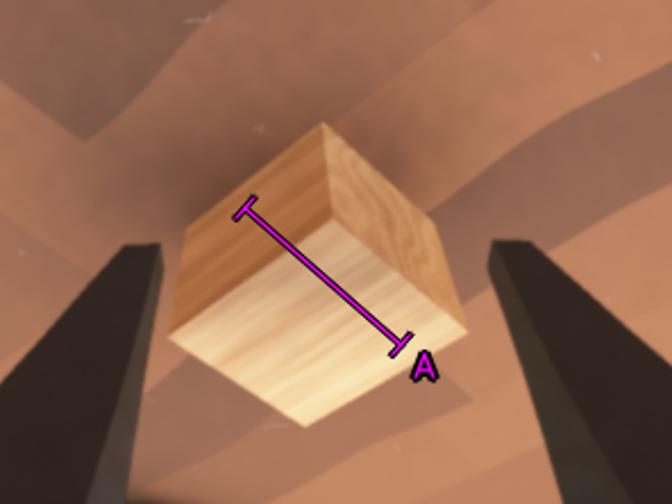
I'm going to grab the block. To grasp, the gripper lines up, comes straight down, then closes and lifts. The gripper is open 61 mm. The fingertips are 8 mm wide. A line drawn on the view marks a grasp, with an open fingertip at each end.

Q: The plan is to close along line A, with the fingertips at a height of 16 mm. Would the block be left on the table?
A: No
